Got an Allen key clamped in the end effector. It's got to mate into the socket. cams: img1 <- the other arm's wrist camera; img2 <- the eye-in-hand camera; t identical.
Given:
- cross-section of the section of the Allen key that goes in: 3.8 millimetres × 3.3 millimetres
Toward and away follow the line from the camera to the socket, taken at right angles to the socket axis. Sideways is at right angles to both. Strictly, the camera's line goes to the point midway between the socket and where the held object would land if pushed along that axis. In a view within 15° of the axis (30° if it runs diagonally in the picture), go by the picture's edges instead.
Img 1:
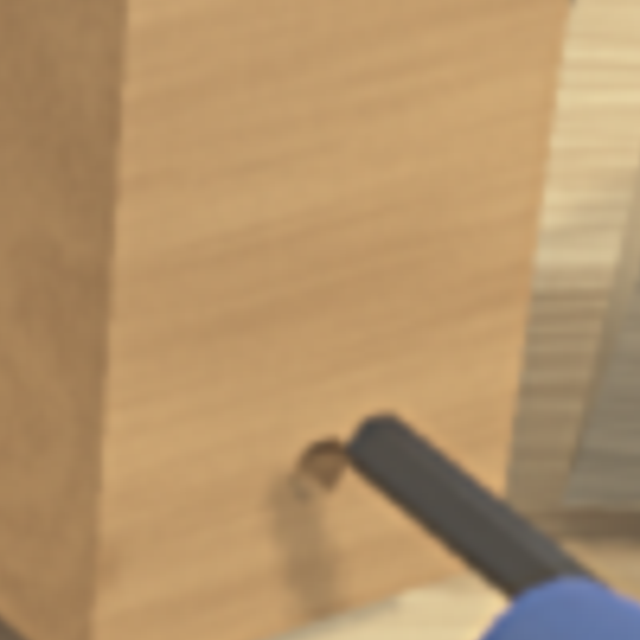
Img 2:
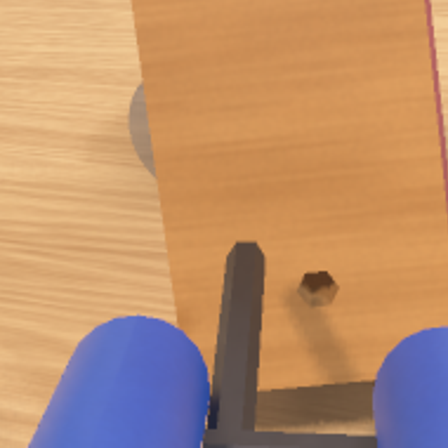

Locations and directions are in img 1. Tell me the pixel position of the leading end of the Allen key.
(369, 438)
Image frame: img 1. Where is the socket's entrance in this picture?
(319, 469)
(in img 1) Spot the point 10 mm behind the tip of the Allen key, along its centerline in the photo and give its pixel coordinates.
(484, 533)
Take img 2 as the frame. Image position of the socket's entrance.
(318, 289)
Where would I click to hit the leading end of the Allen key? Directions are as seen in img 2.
(246, 256)
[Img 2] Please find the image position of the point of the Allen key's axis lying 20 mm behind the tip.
(236, 368)
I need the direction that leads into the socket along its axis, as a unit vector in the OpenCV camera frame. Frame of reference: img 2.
[0.04, -0.19, 0.98]
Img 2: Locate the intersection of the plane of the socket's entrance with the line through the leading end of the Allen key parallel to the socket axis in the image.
(251, 208)
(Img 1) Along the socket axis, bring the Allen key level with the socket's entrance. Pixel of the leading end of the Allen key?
(248, 347)
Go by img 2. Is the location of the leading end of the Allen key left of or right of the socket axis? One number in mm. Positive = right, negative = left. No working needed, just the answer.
-7.4
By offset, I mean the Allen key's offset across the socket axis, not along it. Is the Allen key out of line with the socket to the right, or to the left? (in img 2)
left
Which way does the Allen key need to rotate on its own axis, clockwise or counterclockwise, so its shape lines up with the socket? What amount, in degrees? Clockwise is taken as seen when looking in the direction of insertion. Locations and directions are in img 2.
8° counterclockwise
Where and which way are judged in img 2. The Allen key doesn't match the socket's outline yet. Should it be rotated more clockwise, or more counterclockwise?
It should be rotated more counterclockwise.
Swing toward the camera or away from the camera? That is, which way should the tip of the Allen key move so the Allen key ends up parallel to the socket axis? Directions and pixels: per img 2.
away
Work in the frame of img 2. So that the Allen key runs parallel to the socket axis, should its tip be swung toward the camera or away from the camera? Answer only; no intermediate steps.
away
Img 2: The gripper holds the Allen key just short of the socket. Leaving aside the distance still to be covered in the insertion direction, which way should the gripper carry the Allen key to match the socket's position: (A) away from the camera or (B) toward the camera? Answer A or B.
A
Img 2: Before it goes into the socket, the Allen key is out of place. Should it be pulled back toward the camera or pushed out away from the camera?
Pushed out
